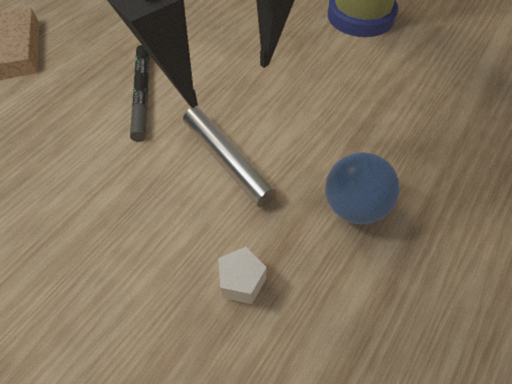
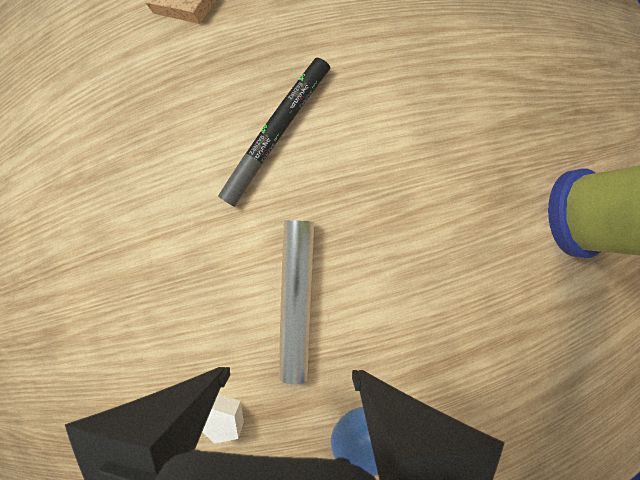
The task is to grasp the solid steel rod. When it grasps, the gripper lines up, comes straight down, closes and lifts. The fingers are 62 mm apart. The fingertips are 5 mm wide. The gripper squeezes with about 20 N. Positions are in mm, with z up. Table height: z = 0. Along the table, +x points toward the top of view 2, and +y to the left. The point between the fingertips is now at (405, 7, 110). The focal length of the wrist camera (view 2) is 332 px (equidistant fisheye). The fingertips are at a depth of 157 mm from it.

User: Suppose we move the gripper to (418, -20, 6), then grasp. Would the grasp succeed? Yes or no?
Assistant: No

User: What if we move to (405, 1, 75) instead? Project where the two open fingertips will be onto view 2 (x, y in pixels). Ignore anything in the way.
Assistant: (253, 348) and (355, 349)

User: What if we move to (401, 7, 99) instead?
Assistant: (235, 369) and (349, 372)

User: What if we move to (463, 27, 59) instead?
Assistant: (215, 252) and (312, 253)

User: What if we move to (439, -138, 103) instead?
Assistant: (497, 299) and (572, 293)

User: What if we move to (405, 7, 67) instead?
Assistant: (245, 343) and (344, 345)

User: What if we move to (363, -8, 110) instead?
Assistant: (263, 438) and (376, 438)
